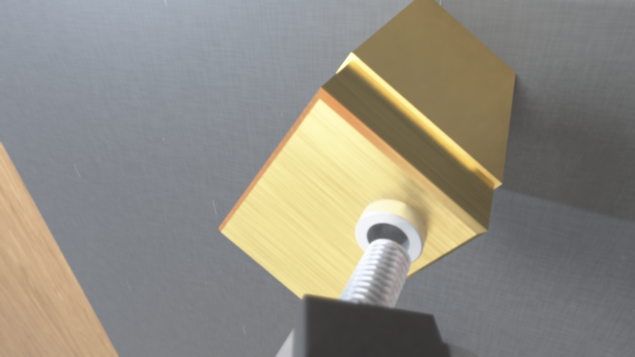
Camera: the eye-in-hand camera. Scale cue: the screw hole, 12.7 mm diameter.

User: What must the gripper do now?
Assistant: Swing the grasped screw's tail end 3 degrees right, pivoting on its tip. Move the grasped screw 2.1 mm left and 4.5 mm away from the camera. Then push it straight in.
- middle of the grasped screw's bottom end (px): (389, 256)
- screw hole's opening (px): (387, 240)
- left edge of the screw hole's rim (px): (367, 231)
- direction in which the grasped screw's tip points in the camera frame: [0.44, -0.48, 0.76]
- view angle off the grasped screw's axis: 44 degrees
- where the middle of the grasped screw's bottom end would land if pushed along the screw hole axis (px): (399, 232)
